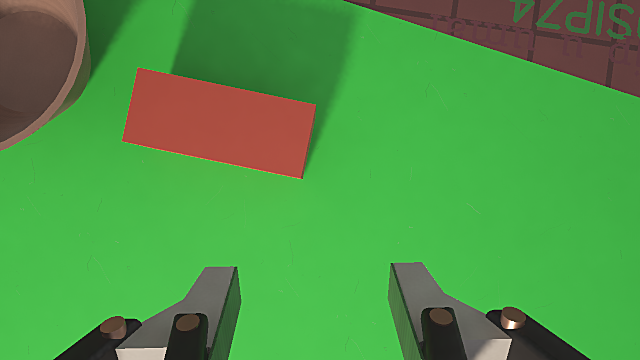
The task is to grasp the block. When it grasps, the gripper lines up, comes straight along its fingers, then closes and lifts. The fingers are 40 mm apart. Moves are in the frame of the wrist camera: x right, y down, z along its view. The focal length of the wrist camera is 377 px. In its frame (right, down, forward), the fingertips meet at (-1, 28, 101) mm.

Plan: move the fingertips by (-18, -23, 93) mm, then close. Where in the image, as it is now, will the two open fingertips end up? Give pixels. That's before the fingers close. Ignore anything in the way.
(243, 189) and (321, 188)

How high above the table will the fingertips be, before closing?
22 mm

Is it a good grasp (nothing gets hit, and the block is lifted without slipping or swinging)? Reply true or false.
false

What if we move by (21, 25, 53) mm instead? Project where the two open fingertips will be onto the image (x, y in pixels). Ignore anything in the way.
(319, 308) and (417, 306)
